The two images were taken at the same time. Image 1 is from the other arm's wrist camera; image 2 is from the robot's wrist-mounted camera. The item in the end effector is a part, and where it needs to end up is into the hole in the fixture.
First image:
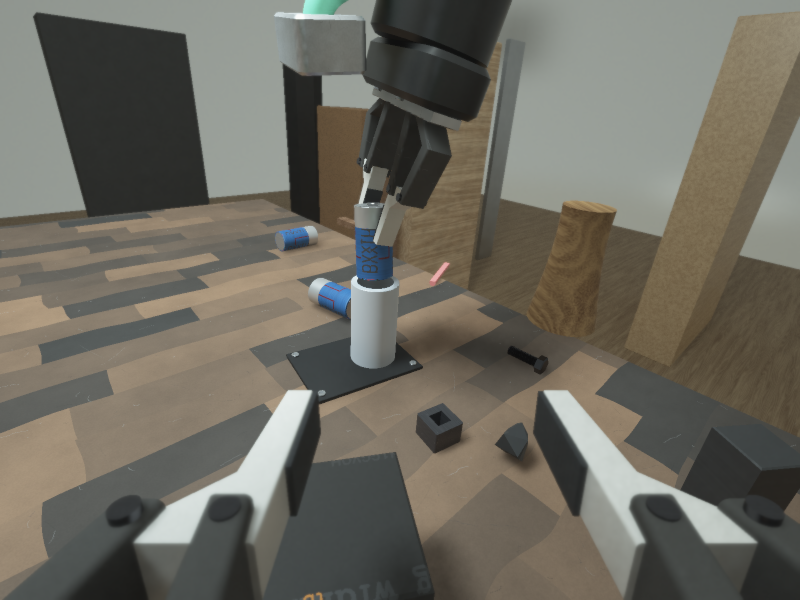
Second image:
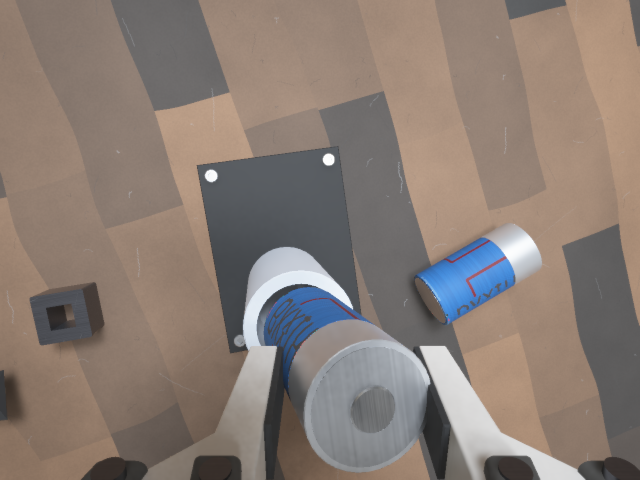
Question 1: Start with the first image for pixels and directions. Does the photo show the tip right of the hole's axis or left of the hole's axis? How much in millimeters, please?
Left, 1 mm
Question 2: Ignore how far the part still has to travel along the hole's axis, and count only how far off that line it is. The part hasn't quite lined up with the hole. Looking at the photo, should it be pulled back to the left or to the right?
It should be pulled back to the right.
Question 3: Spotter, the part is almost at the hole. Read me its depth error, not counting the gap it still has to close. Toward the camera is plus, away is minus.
-1 mm
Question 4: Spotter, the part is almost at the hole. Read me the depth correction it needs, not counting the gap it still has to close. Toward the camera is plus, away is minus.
+1 mm
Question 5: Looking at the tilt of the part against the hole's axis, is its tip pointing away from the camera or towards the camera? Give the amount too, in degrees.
Towards, 7°
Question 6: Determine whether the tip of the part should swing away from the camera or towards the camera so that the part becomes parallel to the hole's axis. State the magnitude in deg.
Away, 7°
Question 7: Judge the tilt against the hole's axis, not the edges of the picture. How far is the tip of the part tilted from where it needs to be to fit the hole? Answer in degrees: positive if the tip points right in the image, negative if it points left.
+3°
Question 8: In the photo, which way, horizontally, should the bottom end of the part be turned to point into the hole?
Left
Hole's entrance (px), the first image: (375, 281)
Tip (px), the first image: (374, 275)
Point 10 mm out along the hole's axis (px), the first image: (375, 268)
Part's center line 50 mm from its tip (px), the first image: (373, 204)
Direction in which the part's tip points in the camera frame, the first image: [0.00, 0.95, 0.31]
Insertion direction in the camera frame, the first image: [-0.06, 0.91, 0.42]
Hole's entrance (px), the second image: (300, 326)
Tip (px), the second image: (306, 329)
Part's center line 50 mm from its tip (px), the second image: (371, 407)
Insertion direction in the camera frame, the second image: [-0.14, -0.10, 0.98]
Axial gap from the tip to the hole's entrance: 4 mm
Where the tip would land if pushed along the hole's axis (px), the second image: (305, 326)
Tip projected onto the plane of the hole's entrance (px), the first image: (374, 280)
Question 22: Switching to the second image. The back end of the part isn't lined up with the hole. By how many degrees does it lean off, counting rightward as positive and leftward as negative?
+7°
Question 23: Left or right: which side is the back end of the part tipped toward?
Right
